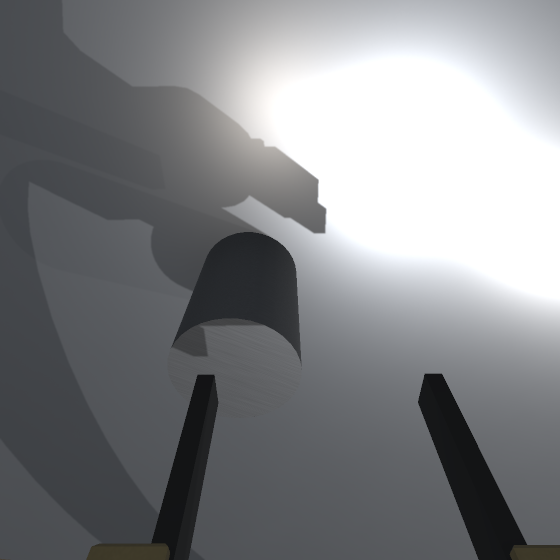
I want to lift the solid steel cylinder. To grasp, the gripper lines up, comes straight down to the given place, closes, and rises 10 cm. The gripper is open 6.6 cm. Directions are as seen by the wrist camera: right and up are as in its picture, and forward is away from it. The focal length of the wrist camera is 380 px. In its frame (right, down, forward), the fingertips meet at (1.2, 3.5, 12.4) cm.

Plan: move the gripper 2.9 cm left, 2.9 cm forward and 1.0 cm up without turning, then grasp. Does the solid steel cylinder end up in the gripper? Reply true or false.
true

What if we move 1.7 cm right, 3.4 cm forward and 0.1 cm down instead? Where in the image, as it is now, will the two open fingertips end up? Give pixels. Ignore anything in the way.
(272, 366) and (432, 366)

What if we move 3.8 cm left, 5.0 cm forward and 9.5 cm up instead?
(152, 149) and (296, 147)
